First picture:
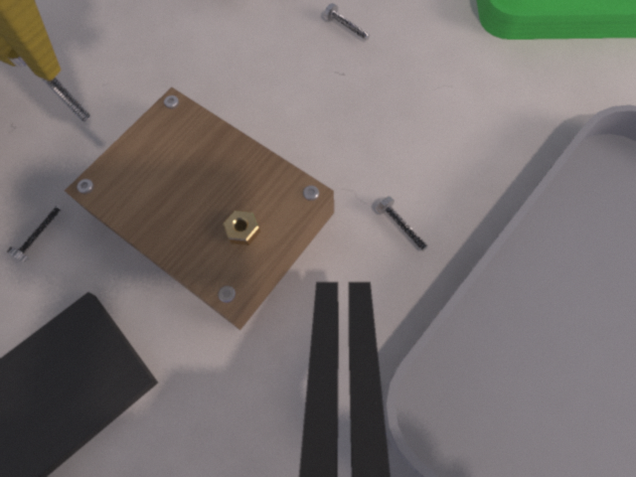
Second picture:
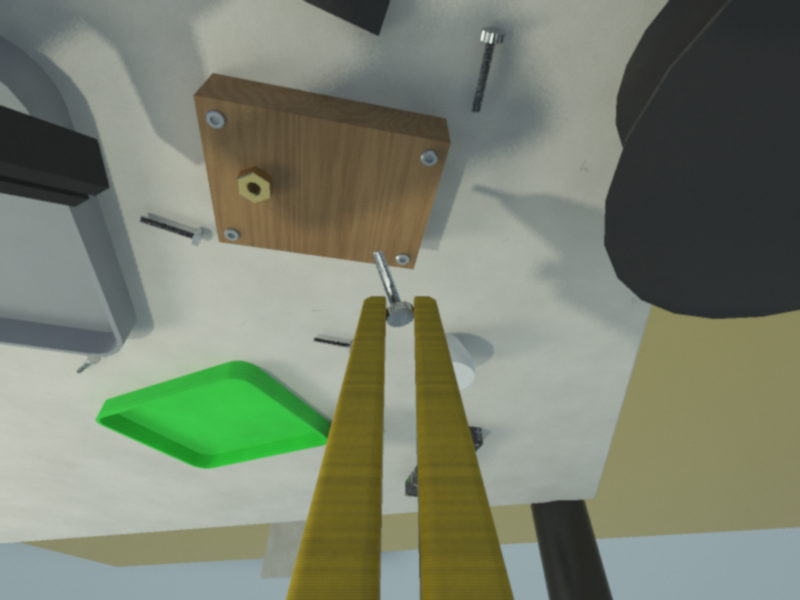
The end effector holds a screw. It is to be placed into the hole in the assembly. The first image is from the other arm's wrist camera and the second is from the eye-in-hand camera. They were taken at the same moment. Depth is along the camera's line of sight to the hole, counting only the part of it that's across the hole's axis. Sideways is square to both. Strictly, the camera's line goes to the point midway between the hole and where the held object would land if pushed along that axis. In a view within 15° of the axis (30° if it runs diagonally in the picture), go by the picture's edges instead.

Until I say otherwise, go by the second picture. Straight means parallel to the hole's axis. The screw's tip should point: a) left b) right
b

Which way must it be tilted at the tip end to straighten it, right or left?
right

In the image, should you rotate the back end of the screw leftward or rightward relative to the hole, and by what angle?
Leftward, 16°

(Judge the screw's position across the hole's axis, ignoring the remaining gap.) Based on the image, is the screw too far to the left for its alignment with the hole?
No

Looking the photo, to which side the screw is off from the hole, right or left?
Right
